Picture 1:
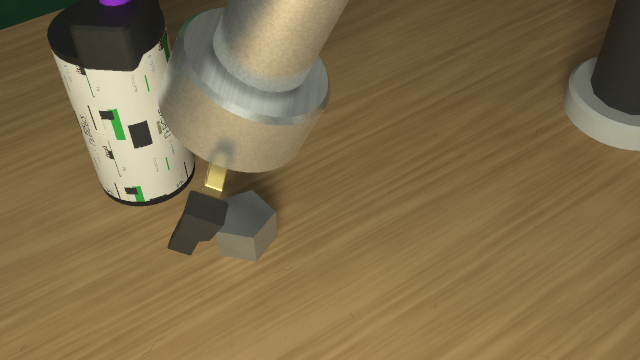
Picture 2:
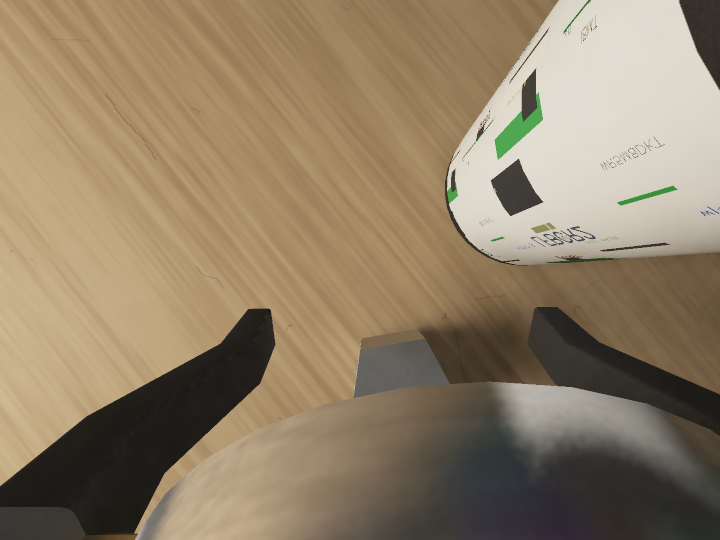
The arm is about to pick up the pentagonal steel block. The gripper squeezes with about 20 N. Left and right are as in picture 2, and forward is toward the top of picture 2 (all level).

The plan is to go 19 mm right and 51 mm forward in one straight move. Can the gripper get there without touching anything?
No
